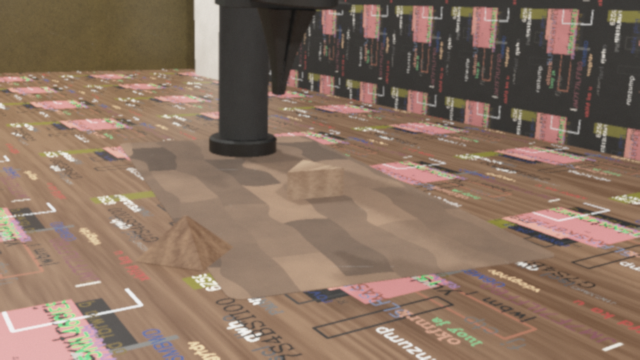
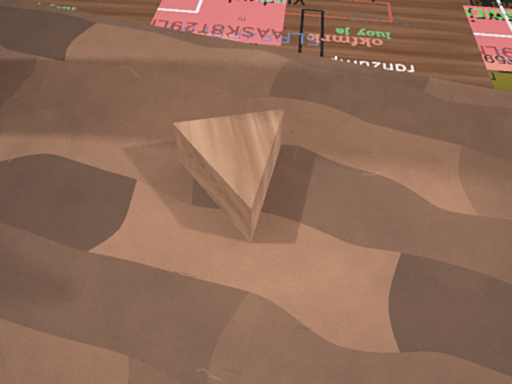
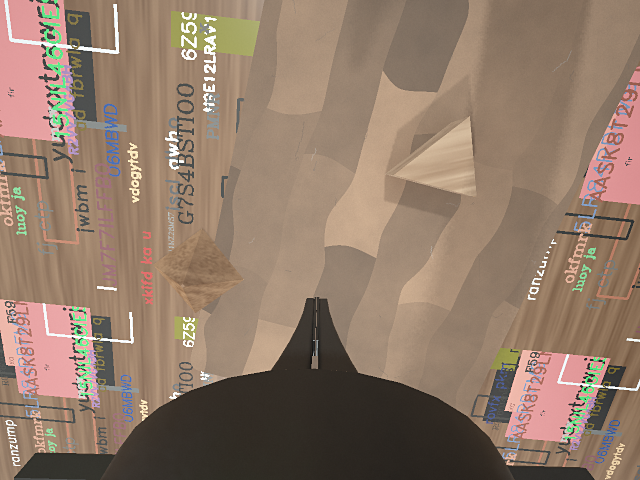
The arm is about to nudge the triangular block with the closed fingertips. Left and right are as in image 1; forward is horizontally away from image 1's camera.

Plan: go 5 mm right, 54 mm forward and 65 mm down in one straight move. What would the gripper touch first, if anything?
Nothing
